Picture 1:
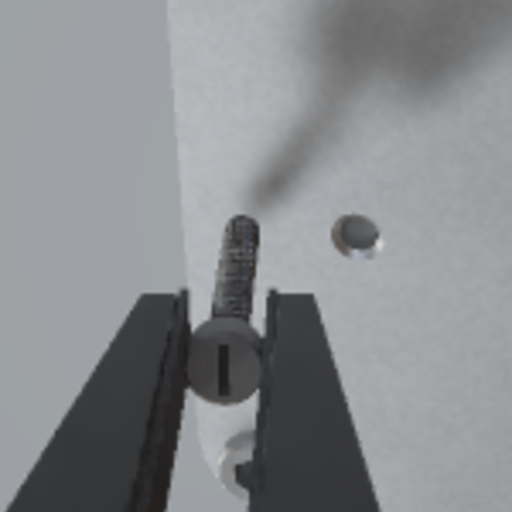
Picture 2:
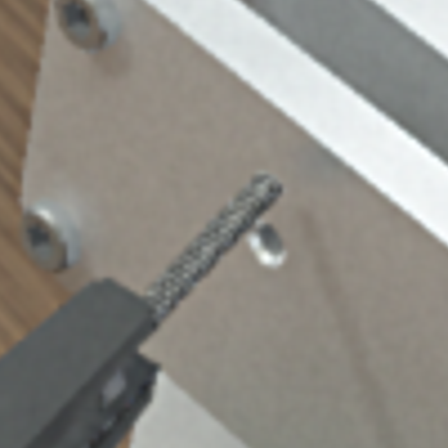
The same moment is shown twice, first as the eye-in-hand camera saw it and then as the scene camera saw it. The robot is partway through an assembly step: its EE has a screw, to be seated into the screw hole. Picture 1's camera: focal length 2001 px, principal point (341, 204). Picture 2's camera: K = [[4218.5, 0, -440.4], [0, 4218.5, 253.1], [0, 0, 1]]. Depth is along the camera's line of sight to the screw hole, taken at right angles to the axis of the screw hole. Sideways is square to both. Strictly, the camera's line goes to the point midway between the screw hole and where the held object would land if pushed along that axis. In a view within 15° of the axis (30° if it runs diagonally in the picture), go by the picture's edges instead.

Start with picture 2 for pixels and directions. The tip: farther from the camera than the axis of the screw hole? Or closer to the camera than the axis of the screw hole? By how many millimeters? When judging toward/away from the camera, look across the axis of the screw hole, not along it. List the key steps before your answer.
Picture 2: tip at (270, 182), screw hole at (266, 242)
Picture 1: tip at (242, 231), screw hole at (357, 237)
Let g be the gap along the axis, d the offset away from picture 2's camera, and s the offset downward in picture 2
s ≈ -4.5 mm
In picture 2 it looks -2.9 mm out along the axis: 0.82 g + 0.58 d = -2.9
In picture 1 it looks -8.8 mm across the axis (right is positive): 0.97 d + 0.24 s = -8.8
Solving: g = 2.1 mm, d = -8.0 mm
So: Closer, 8.0 mm

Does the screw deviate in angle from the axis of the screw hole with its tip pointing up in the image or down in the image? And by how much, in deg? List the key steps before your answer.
Tip at (270, 182)
10 mm back along its center line: (200, 256)
If it were straight, that would be at (185, 227)
The difference has a component of 33.2 px down in the image
At about 11.73 px/mm, that's 33.2 / 11.73 = 2.8 mm
Its rear end leans asin(2.8 / 10) = 16° that way, so its tip points up in the image
So: Up, 16°

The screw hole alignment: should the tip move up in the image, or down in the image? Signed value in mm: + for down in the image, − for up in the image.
4.5
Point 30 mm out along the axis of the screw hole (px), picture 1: (260, 461)
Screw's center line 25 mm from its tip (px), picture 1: (225, 358)
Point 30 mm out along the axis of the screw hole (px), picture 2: (9, 380)
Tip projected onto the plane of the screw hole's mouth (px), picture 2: (289, 172)
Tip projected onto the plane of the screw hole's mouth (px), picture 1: (249, 217)

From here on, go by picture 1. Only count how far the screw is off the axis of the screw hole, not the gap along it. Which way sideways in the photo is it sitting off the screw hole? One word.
left

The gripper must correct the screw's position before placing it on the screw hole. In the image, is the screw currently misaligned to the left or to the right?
To the left
